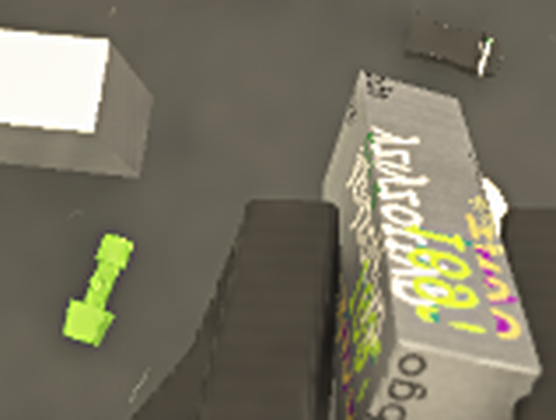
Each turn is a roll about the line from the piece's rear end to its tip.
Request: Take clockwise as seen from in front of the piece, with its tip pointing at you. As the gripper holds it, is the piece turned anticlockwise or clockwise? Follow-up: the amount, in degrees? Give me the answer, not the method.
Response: 17° anticlockwise
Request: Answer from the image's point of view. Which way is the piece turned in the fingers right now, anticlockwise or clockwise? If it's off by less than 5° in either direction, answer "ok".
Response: clockwise
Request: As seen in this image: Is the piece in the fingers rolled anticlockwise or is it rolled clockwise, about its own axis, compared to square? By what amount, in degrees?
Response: 17° clockwise
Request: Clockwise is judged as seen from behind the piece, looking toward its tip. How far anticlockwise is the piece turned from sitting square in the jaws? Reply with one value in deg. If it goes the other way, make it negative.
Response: -17
